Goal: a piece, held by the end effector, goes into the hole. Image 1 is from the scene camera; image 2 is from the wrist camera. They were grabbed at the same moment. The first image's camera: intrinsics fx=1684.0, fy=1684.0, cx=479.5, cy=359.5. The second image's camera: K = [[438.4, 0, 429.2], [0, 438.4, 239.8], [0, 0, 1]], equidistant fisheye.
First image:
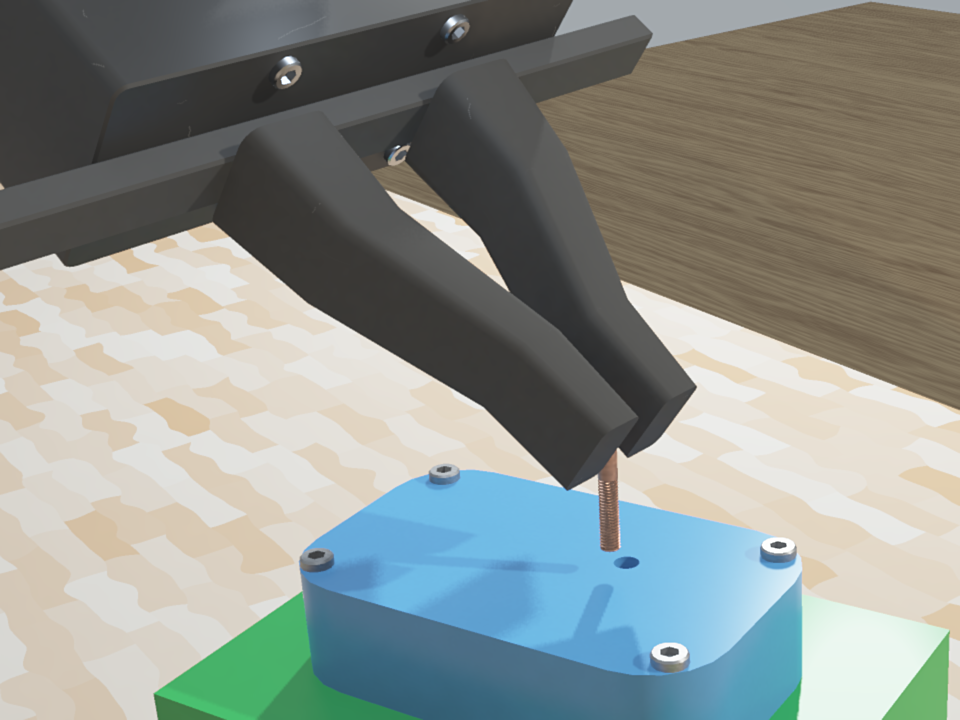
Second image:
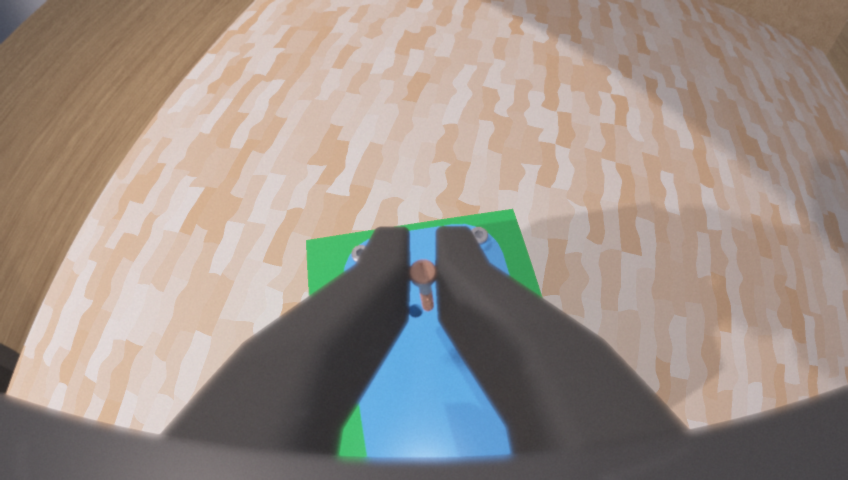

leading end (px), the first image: x=610, y=548
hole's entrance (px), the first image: x=626, y=562
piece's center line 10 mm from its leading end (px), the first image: x=608, y=484
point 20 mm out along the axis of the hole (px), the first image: x=620, y=438
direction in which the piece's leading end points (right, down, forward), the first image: [0.05, 0.95, 0.30]
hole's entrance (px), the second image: x=415, y=310
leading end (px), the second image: x=428, y=306
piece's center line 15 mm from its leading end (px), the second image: x=424, y=282
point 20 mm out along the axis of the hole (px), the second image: x=413, y=276
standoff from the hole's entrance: 3.7 mm
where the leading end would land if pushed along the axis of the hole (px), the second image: x=428, y=311
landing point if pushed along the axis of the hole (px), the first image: x=611, y=570

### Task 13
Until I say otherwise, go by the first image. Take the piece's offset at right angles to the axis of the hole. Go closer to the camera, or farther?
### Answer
Farther.

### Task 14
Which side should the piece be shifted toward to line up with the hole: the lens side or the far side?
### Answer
the far side

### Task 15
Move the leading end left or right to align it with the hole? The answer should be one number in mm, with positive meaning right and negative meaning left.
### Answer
+2.3

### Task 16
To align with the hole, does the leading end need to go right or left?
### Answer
right

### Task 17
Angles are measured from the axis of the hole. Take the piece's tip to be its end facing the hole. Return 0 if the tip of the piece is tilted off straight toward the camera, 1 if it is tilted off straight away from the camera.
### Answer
0

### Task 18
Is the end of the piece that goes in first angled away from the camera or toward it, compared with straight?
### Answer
toward
